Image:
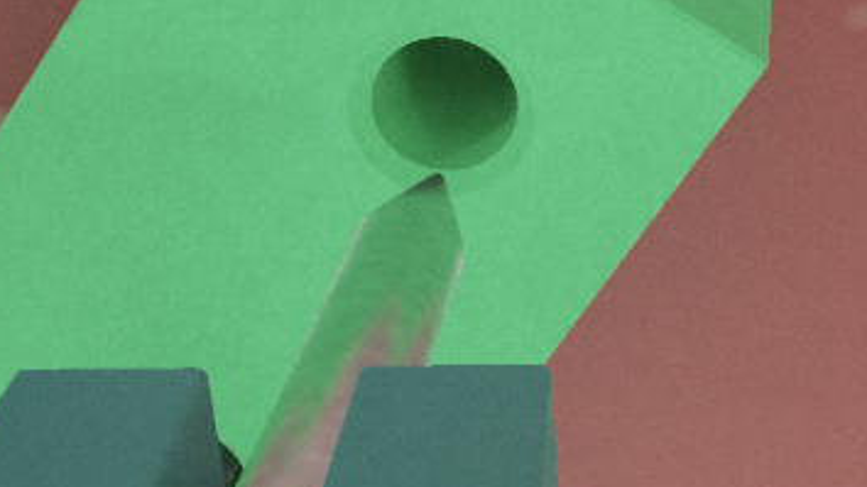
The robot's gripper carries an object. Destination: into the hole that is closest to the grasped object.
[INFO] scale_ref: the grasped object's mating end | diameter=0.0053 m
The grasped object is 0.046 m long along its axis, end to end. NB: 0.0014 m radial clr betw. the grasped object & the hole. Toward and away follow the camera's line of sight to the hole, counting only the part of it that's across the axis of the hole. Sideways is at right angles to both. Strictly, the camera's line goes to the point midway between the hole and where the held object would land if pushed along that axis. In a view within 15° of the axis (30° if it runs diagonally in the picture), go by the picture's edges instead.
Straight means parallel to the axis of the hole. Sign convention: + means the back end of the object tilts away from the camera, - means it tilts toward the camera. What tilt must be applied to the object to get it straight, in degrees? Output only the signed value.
+2

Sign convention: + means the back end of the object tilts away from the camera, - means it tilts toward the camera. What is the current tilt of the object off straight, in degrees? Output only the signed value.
-2

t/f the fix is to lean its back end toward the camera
false

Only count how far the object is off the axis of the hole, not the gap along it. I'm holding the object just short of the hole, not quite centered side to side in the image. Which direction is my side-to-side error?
Rightward.

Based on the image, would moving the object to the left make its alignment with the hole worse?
No

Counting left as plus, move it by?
1.1 mm
